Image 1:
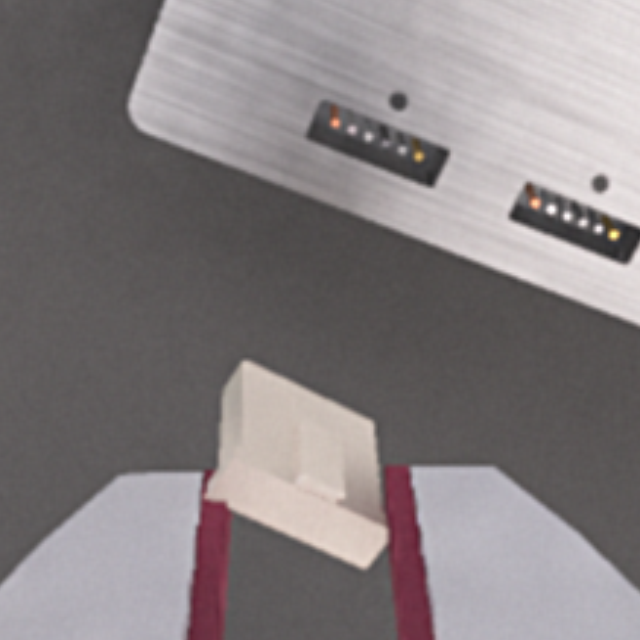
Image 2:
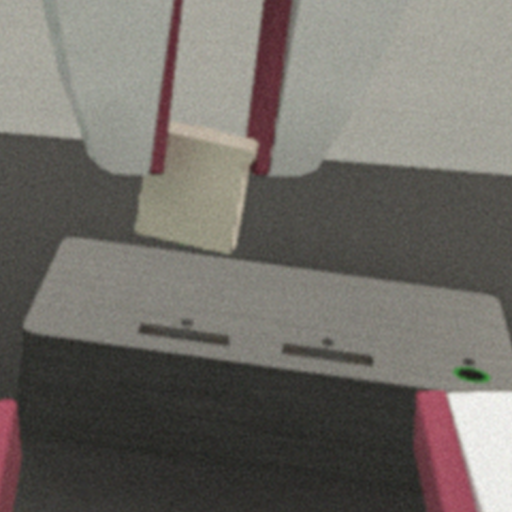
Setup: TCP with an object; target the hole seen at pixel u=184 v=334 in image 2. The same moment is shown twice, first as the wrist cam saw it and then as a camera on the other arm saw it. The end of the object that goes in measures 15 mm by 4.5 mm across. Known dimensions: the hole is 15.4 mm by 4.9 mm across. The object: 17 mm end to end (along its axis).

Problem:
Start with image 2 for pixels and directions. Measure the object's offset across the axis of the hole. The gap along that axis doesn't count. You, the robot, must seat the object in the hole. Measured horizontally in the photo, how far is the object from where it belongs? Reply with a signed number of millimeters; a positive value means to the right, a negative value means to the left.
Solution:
-2 mm

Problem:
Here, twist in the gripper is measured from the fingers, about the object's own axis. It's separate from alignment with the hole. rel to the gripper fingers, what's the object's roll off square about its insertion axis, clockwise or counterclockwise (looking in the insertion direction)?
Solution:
clockwise

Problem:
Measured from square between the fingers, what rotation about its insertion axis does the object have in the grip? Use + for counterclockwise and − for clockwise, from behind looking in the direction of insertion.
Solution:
-32°

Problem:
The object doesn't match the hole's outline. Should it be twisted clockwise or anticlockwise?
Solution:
anticlockwise

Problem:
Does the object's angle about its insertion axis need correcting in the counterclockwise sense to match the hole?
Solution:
Yes.

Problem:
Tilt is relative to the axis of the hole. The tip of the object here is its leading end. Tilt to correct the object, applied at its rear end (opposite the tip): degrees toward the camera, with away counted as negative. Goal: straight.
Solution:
-4°

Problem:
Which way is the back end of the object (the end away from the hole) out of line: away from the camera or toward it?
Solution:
Toward it

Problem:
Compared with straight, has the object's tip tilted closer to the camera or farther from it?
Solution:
Farther from the camera.

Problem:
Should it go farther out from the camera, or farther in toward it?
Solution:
Farther out from the camera, 20 mm.

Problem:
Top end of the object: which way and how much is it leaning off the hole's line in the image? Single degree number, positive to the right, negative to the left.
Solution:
2°
